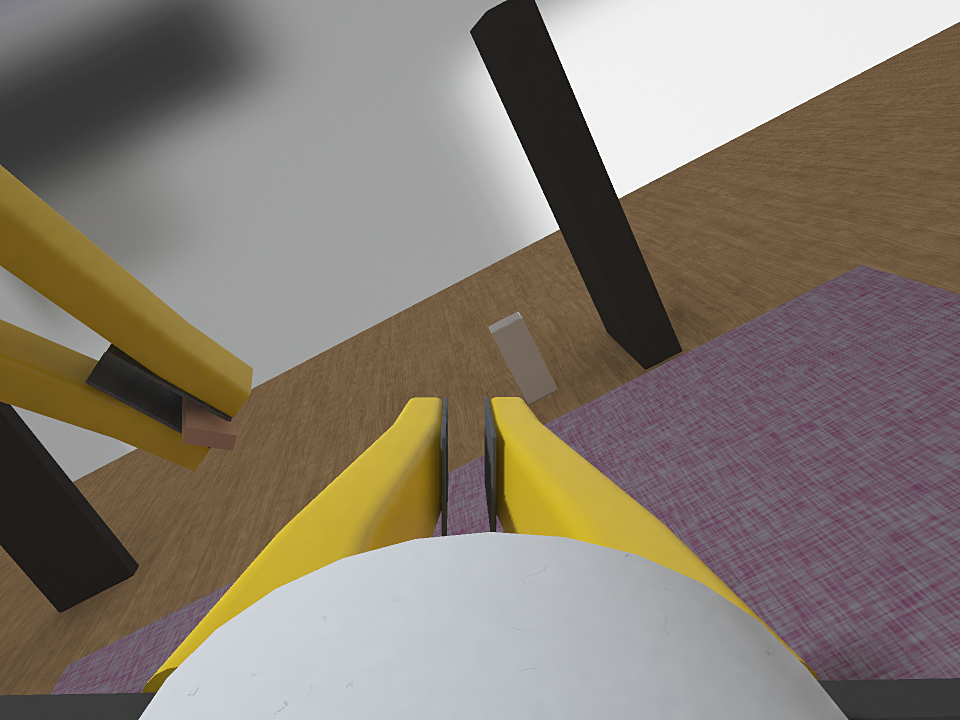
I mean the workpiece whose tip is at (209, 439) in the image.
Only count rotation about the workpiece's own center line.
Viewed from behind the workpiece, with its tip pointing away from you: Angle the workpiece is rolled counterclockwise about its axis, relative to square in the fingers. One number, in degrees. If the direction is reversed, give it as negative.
-18
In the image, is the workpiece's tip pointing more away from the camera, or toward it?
toward
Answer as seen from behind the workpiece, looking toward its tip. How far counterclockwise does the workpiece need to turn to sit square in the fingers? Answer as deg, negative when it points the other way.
18
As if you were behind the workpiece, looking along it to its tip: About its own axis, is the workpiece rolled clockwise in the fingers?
yes
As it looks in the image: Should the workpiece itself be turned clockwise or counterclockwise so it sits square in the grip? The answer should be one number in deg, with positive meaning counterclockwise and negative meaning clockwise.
-18
